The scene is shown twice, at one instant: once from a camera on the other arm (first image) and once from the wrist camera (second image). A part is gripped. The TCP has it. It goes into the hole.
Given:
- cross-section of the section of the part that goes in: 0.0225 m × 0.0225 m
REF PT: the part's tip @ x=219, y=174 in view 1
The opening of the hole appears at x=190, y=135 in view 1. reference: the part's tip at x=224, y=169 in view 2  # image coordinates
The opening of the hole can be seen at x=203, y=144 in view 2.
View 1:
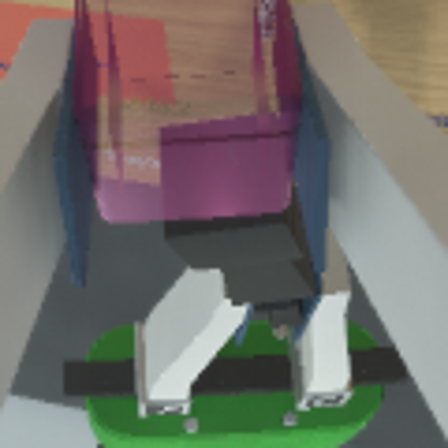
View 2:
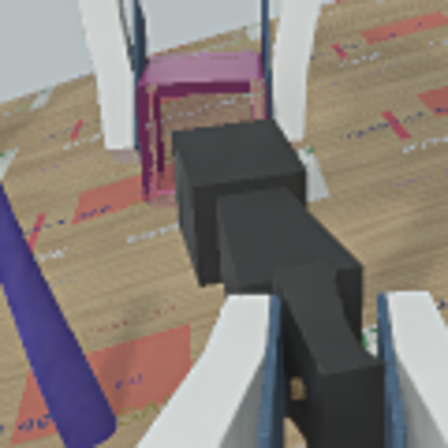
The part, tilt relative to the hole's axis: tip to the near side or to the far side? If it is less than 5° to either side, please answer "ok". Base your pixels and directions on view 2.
near side

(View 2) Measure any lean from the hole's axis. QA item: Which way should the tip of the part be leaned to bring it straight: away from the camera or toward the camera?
The tip should be leaned 7° away from the camera.

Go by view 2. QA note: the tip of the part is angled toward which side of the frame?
Left

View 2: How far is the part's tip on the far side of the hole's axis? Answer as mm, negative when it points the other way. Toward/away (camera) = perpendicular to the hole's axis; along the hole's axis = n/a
+0.3
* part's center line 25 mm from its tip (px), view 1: x=242, y=210
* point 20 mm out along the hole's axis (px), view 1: x=193, y=188
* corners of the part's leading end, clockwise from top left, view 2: x=172, y=131, x=270, y=118, x=272, y=205, x=179, y=219
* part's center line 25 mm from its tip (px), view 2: x=250, y=225
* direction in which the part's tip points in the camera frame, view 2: [-0.33, -0.52, 0.79]
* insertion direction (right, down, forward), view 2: [-0.15, -0.42, 0.90]
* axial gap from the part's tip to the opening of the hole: 16.2 mm
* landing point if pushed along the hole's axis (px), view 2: x=224, y=146
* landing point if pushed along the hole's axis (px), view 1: x=218, y=130
